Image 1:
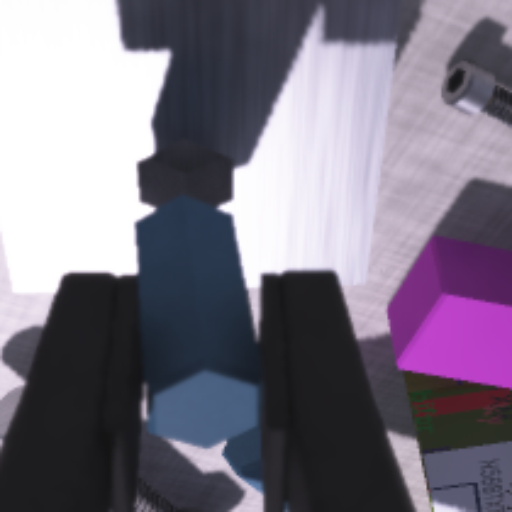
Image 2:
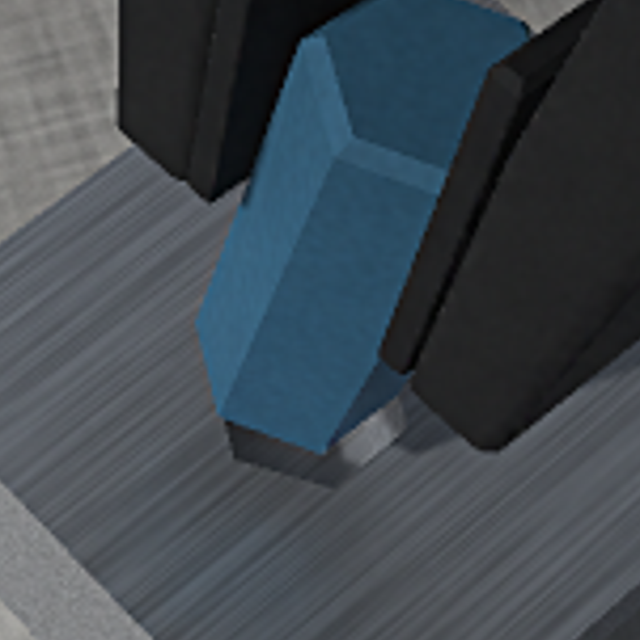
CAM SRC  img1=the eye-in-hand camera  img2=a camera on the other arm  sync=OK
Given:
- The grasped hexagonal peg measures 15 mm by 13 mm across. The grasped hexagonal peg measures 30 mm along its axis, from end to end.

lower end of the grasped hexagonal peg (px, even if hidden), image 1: (183, 235)
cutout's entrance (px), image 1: (185, 181)
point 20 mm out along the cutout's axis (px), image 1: (185, 294)
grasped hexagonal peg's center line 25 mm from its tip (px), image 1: (201, 377)
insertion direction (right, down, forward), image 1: [-0.02, -0.66, 0.75]
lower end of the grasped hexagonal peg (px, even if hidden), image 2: (292, 365)
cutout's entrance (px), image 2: (309, 399)
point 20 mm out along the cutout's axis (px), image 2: (352, 243)
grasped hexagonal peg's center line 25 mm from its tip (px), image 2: (408, 137)
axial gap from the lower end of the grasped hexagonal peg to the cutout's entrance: 7 mm
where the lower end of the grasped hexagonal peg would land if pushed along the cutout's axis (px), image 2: (279, 416)
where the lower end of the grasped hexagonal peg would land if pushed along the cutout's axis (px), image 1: (183, 195)
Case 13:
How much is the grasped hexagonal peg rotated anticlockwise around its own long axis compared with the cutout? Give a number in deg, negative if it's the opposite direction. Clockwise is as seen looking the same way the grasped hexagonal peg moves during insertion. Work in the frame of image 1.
0
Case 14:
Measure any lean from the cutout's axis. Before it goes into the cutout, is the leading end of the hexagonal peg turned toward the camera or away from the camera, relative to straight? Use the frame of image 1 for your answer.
away
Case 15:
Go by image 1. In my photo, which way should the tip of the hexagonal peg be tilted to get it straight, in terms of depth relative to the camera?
Toward the camera
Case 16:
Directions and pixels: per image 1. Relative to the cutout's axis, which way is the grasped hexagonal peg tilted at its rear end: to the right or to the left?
right
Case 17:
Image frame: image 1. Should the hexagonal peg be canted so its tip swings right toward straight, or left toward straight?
Right
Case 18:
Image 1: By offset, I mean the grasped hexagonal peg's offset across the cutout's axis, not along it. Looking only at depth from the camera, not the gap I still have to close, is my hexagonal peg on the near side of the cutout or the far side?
It's on the far side.
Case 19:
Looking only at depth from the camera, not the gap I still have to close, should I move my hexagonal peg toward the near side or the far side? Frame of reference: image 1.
Toward the near side.
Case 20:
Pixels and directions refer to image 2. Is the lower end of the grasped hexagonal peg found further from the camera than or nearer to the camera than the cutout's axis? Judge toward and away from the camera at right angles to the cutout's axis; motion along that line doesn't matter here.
nearer
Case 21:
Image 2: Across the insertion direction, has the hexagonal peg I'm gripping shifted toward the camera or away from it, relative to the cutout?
It has shifted toward the camera.
